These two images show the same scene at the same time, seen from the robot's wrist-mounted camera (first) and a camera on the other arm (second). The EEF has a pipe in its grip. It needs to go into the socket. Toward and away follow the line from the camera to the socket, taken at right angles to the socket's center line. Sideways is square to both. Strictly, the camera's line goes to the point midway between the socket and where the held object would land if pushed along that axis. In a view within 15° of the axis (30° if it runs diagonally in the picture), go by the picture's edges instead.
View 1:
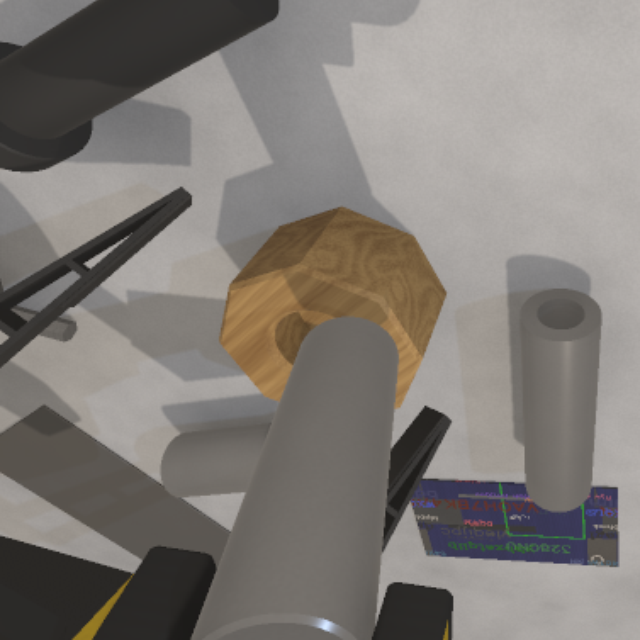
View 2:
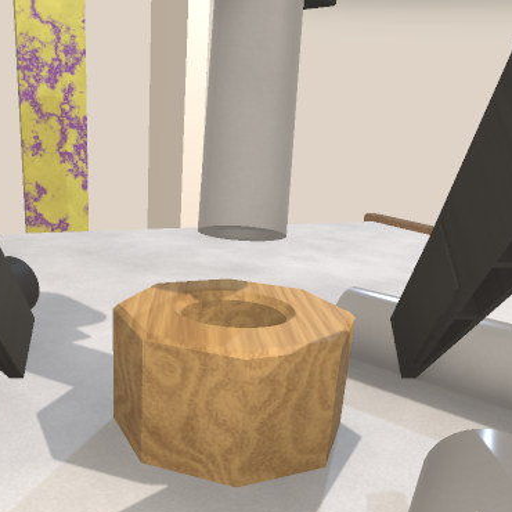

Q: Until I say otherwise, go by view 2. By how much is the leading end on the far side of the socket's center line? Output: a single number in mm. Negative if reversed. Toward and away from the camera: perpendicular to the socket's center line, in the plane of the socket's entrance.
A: 20.8
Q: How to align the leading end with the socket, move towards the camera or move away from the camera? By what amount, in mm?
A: Towards, 20.8 mm
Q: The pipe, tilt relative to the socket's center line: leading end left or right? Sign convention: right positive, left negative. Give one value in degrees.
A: -0.1
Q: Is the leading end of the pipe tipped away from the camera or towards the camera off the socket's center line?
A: Towards
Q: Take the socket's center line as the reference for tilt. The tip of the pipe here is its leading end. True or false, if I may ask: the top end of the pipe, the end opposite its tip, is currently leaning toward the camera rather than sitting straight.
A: False
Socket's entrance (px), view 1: (317, 351)
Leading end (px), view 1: (349, 359)
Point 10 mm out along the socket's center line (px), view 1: (302, 377)
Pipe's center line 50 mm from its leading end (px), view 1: (314, 513)
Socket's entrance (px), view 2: (234, 307)
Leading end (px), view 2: (241, 233)
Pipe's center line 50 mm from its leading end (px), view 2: (255, 48)
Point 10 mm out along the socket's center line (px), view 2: (236, 267)
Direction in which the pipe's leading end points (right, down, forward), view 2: [-0.07, 1.00, 0.01]
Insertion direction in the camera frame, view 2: [-0.05, 0.94, 0.34]
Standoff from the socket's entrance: 14.4 mm
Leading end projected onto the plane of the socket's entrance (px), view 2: (238, 285)
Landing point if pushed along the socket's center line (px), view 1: (368, 321)
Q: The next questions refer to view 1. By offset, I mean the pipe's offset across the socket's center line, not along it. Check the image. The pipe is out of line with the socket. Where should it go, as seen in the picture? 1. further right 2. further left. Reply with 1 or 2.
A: 2
